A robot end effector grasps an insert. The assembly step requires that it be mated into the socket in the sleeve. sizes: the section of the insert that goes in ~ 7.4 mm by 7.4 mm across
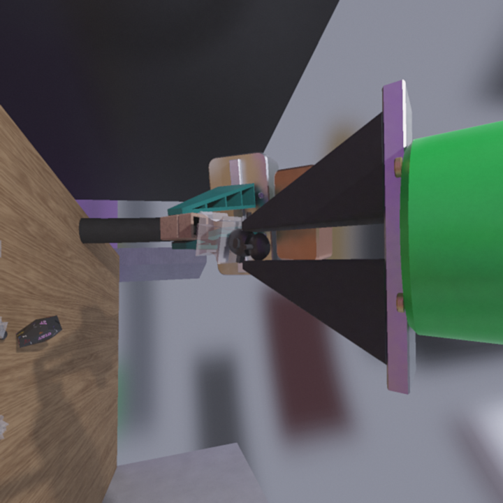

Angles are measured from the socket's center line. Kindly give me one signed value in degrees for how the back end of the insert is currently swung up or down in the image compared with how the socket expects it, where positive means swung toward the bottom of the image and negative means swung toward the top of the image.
+13°

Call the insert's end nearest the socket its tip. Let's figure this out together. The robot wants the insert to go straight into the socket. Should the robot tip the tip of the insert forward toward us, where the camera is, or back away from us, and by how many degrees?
Forward toward us, 9 degrees.

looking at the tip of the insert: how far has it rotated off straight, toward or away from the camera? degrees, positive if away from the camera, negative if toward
+9°

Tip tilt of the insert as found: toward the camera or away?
As found, the tip is tilted 9° away from the camera.

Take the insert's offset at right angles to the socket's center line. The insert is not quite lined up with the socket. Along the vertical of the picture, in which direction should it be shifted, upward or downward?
Upward

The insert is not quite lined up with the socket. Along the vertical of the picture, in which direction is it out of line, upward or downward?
Downward
